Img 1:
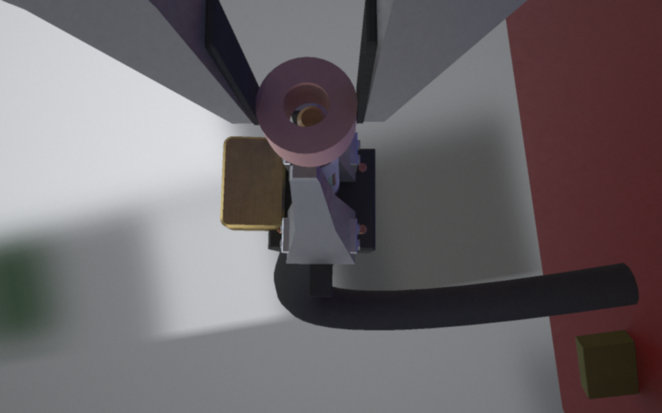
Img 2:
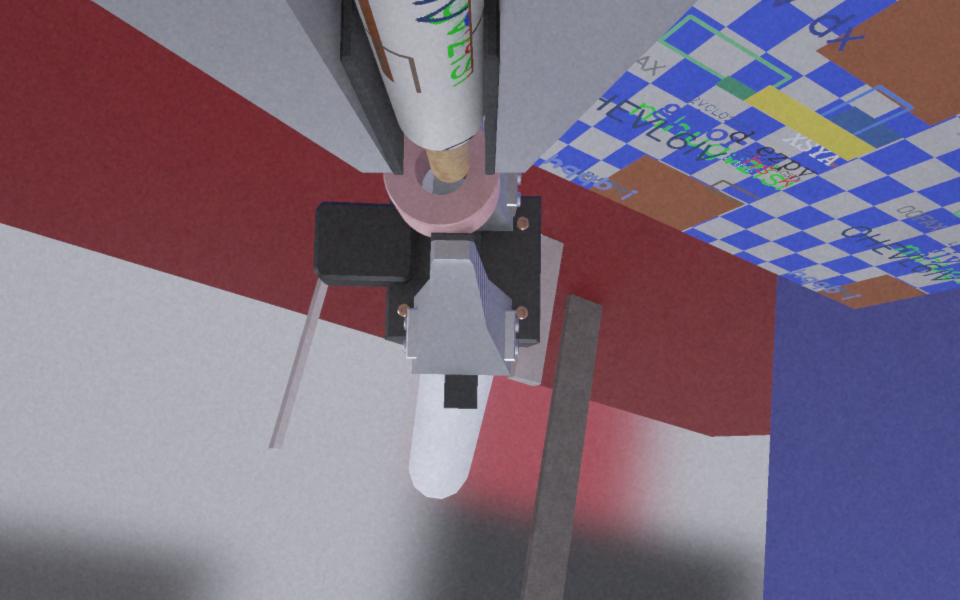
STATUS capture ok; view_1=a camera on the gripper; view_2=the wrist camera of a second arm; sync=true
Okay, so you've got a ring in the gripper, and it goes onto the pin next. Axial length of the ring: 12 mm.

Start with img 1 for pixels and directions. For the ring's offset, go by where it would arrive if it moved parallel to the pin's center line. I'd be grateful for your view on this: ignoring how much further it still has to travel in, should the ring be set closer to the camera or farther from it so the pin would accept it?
farther

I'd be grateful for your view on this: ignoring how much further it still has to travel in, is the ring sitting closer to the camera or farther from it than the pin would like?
closer

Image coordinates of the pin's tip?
x=311, y=118

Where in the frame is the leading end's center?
x=310, y=122

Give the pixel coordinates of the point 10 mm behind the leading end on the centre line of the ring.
x=307, y=107

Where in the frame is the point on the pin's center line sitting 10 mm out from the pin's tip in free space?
x=308, y=104

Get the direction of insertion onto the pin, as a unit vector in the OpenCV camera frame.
[0.02, 0.14, 0.99]

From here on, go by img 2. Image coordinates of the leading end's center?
x=441, y=169

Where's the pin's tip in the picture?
x=450, y=165

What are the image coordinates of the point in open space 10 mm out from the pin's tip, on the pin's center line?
x=453, y=180

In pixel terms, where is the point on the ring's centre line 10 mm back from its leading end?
x=445, y=184

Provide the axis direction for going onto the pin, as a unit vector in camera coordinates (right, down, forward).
[0.00, -0.11, -0.99]

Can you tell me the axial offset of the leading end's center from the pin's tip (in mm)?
2.2 mm

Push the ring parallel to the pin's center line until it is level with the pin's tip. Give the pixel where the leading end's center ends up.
x=440, y=165

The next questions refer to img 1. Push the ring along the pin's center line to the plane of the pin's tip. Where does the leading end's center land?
x=311, y=125

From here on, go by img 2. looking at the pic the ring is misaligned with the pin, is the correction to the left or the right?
to the right

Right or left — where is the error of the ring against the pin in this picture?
Left
